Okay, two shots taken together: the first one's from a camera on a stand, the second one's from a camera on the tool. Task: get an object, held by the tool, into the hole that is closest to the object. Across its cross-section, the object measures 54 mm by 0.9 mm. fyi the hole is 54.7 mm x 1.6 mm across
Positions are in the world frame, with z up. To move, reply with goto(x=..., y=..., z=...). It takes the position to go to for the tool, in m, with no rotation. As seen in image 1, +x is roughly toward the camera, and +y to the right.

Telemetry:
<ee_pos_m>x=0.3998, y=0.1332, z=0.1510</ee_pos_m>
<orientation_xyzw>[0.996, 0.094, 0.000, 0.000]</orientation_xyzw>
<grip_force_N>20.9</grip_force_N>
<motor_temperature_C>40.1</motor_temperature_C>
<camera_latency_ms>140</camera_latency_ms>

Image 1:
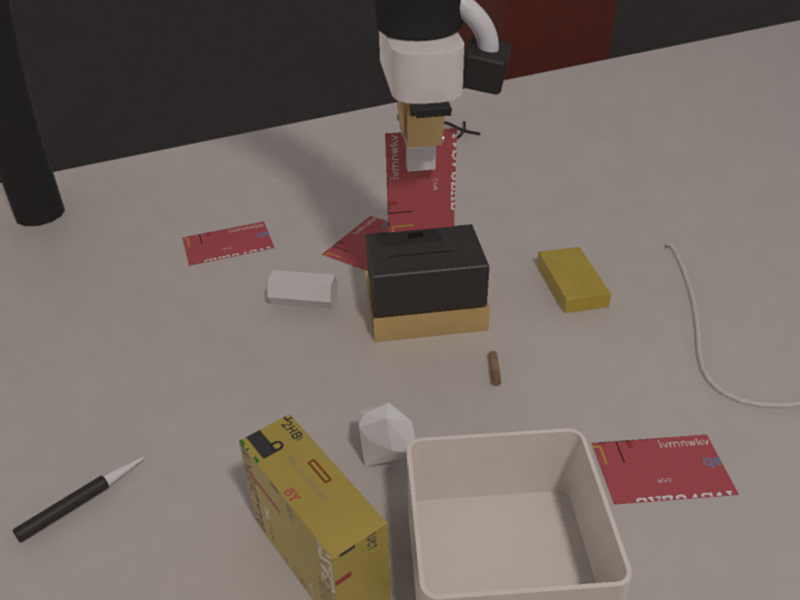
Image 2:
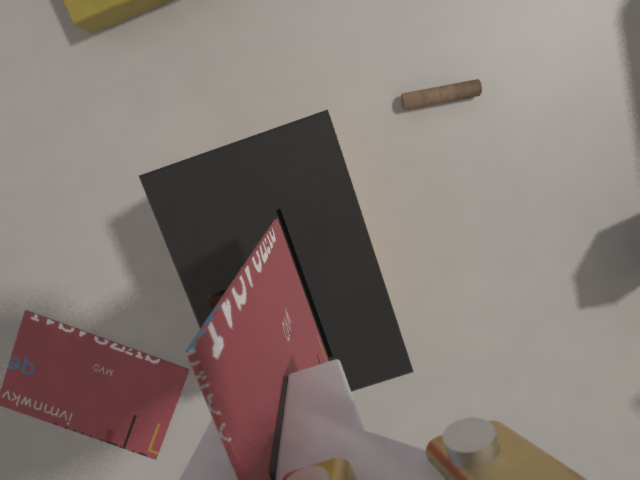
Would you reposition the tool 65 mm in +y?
goto(x=0.3998, y=0.1982, z=0.1510)
